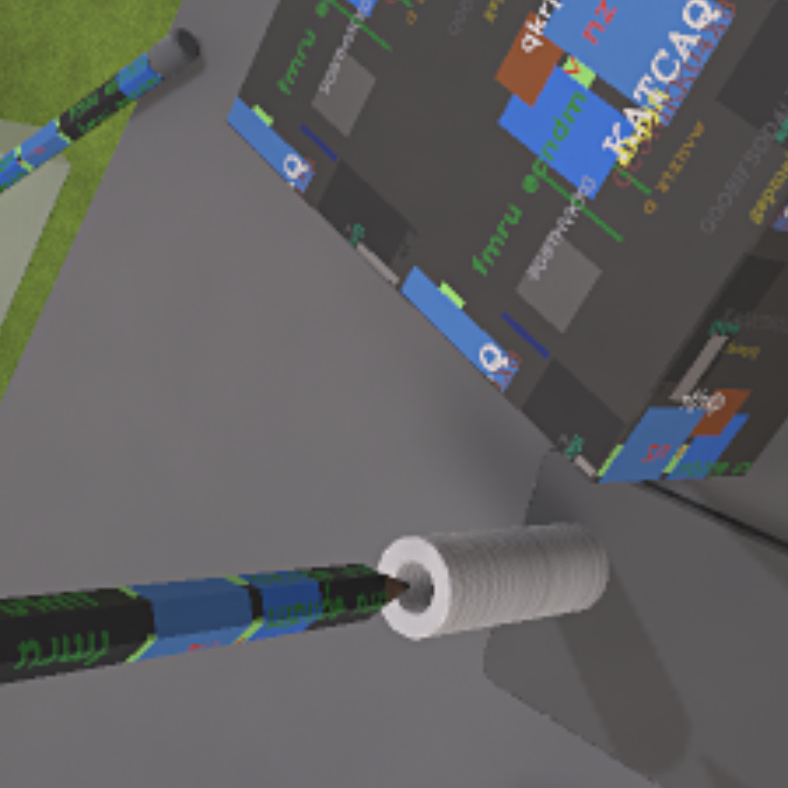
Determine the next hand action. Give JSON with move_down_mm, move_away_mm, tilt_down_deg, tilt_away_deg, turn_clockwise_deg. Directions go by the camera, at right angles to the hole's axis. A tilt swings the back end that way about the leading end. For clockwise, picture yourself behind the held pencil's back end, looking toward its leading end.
{"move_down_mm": 0.4, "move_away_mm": 7.9, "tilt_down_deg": 0, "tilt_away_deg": 14, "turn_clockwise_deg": 0}
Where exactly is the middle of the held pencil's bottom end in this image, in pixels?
(408, 585)
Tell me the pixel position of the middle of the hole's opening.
(410, 588)
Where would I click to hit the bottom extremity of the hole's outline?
(414, 614)
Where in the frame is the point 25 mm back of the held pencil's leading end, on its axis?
(331, 596)
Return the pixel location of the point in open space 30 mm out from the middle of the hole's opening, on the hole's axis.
(287, 604)
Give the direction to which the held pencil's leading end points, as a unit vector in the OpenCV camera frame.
[0.48, 0.00, 0.88]
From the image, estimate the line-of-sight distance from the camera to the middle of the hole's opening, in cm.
23.7 cm
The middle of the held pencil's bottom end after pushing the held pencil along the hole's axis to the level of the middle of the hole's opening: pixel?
(443, 581)
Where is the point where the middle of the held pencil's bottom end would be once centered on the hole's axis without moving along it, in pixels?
(375, 592)
